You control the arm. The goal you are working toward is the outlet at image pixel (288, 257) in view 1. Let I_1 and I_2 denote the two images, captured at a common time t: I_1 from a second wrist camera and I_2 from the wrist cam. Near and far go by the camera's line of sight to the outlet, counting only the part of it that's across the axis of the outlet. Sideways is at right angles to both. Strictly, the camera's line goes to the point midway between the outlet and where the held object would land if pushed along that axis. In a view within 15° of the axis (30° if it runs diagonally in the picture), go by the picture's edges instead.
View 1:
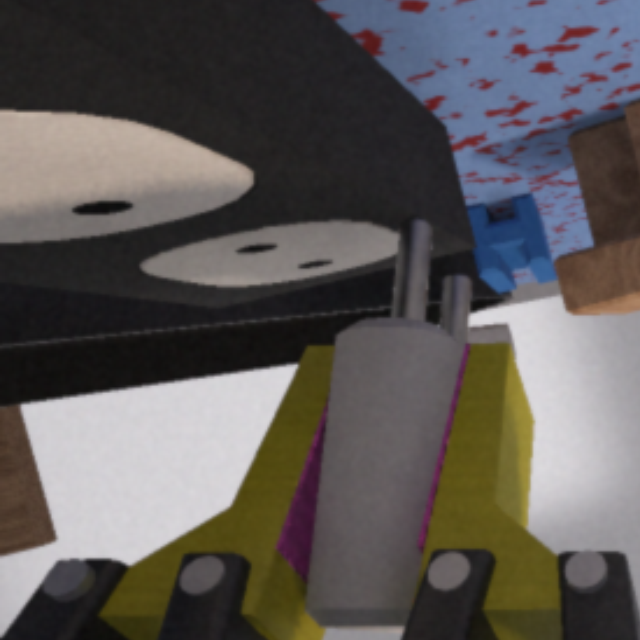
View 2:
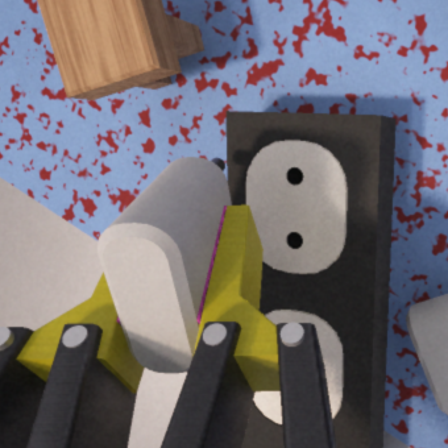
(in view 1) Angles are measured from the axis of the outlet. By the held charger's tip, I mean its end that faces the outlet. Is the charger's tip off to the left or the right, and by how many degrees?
The right, 18°
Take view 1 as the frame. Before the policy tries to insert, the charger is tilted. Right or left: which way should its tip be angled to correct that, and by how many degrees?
Left, 18 degrees
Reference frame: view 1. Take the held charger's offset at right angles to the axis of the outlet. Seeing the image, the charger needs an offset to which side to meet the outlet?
The left
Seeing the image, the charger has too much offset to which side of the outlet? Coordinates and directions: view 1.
The right
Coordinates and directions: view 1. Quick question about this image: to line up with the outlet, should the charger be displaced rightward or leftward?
It should be displaced leftward.
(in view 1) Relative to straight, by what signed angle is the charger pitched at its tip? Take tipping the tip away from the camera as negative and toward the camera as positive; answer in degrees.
-14°
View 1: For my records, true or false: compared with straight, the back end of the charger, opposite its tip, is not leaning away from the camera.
True
